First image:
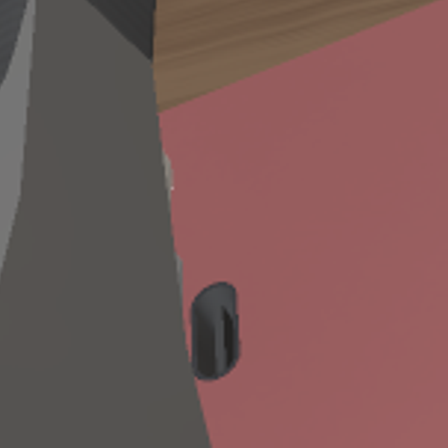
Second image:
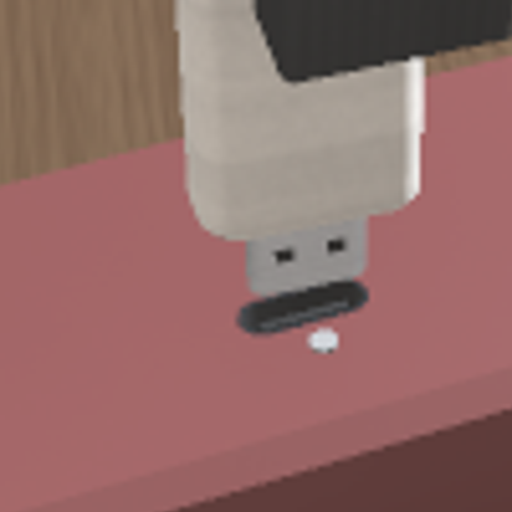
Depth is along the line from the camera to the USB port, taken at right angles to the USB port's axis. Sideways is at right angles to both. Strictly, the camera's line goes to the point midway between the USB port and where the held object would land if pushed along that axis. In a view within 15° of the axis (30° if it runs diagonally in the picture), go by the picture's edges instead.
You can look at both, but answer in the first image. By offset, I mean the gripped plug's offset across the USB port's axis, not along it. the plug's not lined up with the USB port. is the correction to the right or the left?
to the right
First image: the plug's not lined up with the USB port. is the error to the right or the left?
to the left
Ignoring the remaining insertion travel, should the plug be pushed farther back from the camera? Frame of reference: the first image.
No.
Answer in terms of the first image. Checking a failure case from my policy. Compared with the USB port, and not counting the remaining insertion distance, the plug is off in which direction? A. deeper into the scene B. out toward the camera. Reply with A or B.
A
